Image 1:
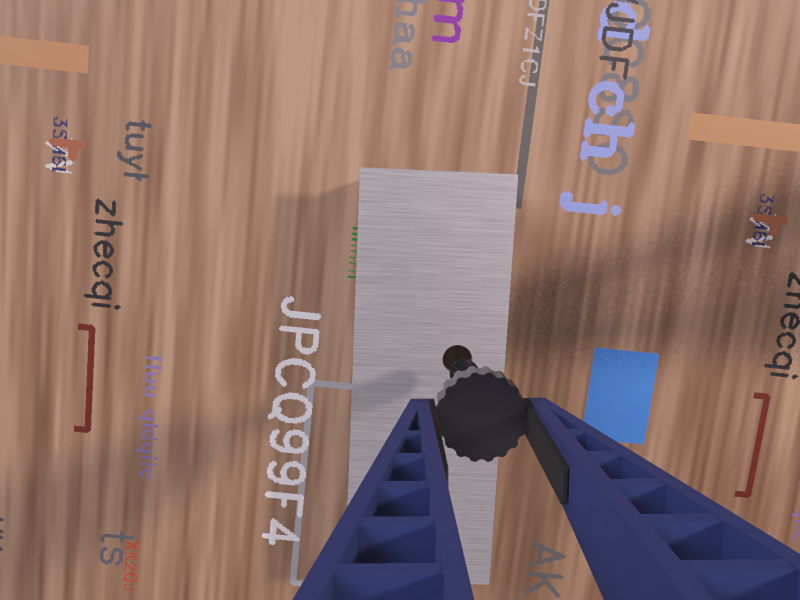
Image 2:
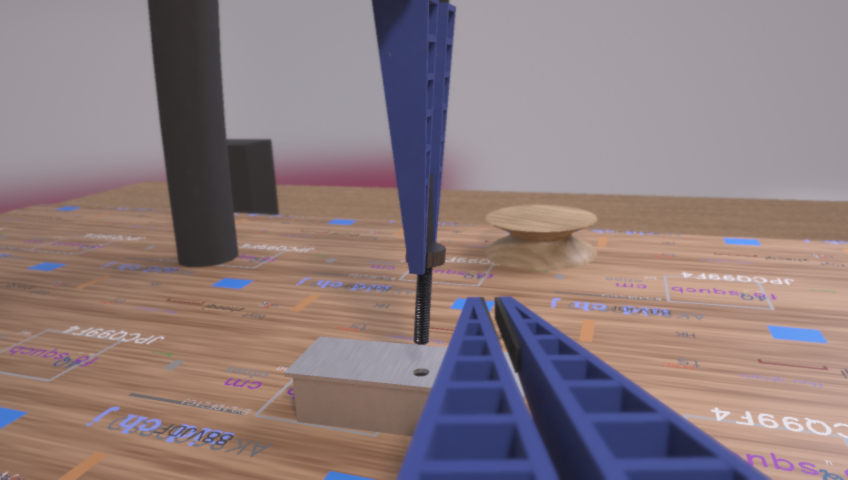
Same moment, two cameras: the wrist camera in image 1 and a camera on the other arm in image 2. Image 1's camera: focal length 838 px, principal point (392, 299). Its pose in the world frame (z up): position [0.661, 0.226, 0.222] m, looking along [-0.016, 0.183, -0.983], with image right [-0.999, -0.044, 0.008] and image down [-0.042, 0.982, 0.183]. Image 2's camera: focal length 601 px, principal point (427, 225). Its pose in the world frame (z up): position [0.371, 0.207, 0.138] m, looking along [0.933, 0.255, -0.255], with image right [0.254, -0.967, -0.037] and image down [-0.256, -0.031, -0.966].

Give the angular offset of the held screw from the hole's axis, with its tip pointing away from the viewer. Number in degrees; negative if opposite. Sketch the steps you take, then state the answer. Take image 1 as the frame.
If it were straight, the held screw would be seen about 16° from end-on
It's seen about 11° from end-on
Its tail end leans 16 - 11 = 5° toward the viewer, so its tip points away from the viewer
Answer: +5
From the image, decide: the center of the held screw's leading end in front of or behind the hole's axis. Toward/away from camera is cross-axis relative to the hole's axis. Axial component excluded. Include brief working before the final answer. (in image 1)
Image 1: tip at (464, 372), hole at (457, 359)
Image 2: tip at (421, 342), hole at (420, 372)
Let g be the gap along the axis, d the offset away from image 1's camera, and s the offset to the right in image 1
s ≈ 0.6 mm
In image 1 it looks 3.9 mm out along the axis: 0.27 g + 0.96 d = 3.9
In image 2 it looks 14.8 mm out along the axis: 0.88 g - 0.04 d - 0.47 s = 14.8
Solving: g = 17.1 mm, d = -0.7 mm
Answer: In front
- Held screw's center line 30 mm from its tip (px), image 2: (424, 285)
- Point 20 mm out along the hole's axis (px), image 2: (419, 336)
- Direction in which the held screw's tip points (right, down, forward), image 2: [-0.05, 0.97, 0.25]
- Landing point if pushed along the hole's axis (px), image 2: (422, 372)
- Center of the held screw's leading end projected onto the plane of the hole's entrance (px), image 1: (458, 356)
